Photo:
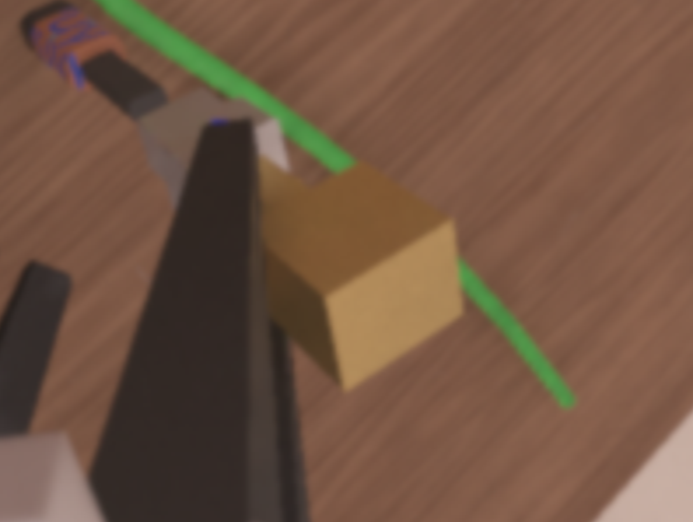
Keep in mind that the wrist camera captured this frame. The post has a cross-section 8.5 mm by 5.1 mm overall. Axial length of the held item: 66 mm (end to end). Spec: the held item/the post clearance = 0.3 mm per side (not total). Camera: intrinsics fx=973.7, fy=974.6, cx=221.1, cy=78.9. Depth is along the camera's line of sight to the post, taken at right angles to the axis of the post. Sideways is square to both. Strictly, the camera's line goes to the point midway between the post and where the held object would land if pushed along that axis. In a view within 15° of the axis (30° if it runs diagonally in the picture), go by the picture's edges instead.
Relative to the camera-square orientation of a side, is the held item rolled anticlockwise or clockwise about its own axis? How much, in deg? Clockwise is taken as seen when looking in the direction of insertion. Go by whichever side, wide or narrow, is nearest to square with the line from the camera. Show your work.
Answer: Across its leading end, its midline runs from (142, 144) to (209, 111)
Square to the camera, that would run from (151, 158) to (201, 97)
So it's rolled about 30° clockwise
So: Clockwise, 30°
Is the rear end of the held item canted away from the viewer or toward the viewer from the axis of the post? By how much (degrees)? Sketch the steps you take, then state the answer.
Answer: Leading end at (176, 127)
50 mm back along its center line: (331, 252)
If it were straight, that would be at (331, 251)
The difference has a component of 0.4 px away from the viewer
At about 4.4 px/mm, that's 0.4 / 4.4 = 0.1 mm
Its rear end leans asin(0.1 / 50) = 0° that way
So: 0°
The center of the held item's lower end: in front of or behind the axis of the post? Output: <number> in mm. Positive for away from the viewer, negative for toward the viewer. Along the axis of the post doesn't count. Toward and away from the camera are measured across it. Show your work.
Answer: Leading end at (176, 127), post at (149, 105)
Gap along the axis ≈ 9.5 mm
Pushed straight on, it lands at (154, 109)
Its miss has a component of 6.8 px away from the viewer
Scale that way ≈ 4.07 px/mm
Offset = 6.8 / 4.07 = 1.7 mm
So: 1.7
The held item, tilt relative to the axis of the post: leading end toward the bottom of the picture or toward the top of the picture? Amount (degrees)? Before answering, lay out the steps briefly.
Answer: Leading end at (176, 127)
50 mm back along its center line: (331, 252)
If it were straight, that would be at (331, 251)
The difference has a component of 0.3 px toward the bottom of the picture
At about 6.57 px/mm, that's 0.3 / 6.57 = 0.0 mm
Its rear end leans asin(0.0 / 50) = 0° that way
So: 0°
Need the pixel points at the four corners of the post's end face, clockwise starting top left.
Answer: (127, 103), (164, 85), (170, 106), (133, 124)
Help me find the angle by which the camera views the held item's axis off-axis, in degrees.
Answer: 37°
